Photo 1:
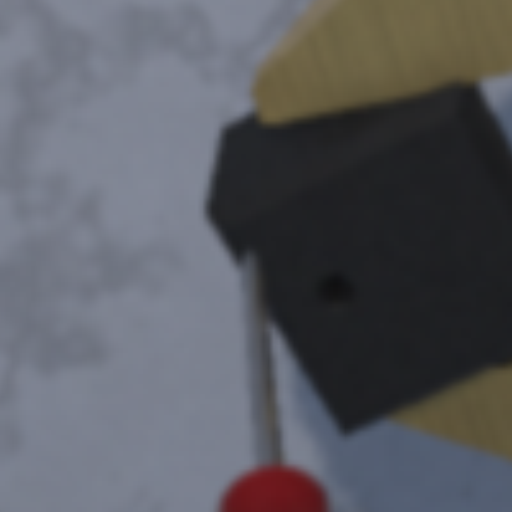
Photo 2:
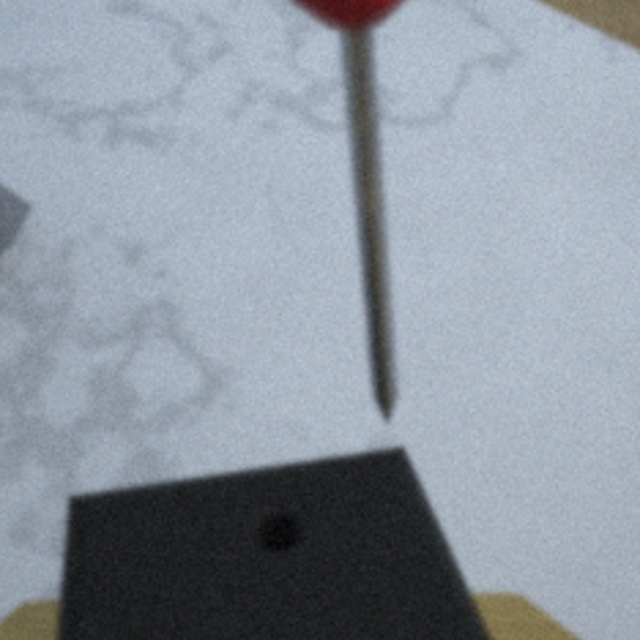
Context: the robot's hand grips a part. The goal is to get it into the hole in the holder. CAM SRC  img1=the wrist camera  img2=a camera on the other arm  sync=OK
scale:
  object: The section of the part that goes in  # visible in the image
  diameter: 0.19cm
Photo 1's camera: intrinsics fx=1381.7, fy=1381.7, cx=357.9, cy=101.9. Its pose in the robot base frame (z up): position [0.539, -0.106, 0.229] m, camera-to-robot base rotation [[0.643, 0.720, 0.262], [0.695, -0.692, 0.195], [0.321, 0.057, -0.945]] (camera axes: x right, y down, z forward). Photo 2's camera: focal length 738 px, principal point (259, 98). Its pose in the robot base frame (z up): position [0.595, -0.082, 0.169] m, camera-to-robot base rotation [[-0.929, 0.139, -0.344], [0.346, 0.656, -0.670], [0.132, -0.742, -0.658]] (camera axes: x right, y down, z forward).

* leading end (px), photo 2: (387, 422)
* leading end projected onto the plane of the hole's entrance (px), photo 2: (385, 469)

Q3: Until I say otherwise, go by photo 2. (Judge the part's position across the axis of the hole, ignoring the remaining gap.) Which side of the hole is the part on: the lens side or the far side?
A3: the far side

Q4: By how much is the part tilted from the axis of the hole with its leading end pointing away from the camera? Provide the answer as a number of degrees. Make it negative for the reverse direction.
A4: 4

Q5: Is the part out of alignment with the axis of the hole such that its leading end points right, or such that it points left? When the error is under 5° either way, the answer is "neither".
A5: right

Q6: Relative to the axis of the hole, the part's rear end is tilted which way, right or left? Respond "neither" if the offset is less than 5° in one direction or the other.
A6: left
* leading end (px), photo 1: (250, 251)
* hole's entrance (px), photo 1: (336, 291)
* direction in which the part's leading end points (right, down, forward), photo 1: [-0.12, -0.40, 0.91]
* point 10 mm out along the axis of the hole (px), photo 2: (277, 412)

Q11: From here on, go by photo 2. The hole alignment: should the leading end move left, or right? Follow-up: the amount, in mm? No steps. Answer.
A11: left, 7.3 mm
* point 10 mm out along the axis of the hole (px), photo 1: (337, 347)
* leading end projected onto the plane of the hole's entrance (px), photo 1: (252, 229)
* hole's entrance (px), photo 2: (278, 530)
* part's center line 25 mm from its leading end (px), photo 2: (362, 107)

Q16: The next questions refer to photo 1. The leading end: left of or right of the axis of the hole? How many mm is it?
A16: left, 7.5 mm

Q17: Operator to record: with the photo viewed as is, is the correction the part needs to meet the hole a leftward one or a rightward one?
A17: Rightward
